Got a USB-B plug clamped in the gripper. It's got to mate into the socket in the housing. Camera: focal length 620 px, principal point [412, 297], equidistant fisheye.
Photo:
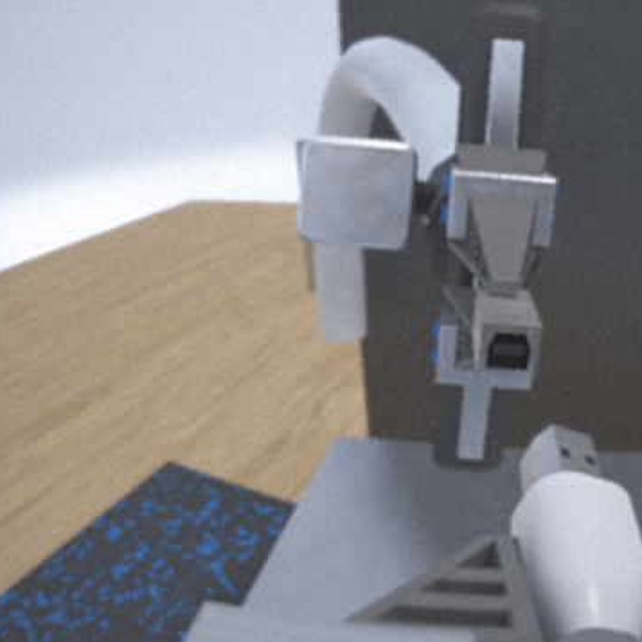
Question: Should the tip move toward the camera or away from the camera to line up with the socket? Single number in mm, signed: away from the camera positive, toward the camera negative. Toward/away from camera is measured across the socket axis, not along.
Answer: 1.7
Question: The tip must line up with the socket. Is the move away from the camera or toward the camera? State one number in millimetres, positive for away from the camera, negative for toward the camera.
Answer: 1.7
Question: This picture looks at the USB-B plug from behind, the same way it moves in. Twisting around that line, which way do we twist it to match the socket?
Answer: Counterclockwise.
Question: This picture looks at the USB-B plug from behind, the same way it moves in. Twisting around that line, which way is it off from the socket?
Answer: Clockwise.
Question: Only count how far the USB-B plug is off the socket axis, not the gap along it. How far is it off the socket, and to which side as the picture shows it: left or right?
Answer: 3.8 mm to the right
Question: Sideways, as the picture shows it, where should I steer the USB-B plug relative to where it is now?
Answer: Further left
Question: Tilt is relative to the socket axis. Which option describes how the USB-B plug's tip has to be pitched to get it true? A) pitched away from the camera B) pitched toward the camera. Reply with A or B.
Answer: A
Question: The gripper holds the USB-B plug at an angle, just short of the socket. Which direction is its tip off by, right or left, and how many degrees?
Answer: Right, 2 degrees
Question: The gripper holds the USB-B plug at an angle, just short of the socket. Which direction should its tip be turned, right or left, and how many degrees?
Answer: Left, 2 degrees
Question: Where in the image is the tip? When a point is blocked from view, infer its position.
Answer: [558, 450]
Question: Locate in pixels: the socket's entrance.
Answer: [509, 351]
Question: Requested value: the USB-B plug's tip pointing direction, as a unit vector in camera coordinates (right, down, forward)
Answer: [0.08, -0.40, 0.91]
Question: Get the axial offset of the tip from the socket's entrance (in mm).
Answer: 41.4 mm
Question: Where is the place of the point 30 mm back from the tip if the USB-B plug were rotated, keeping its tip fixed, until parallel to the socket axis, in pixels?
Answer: [601, 614]
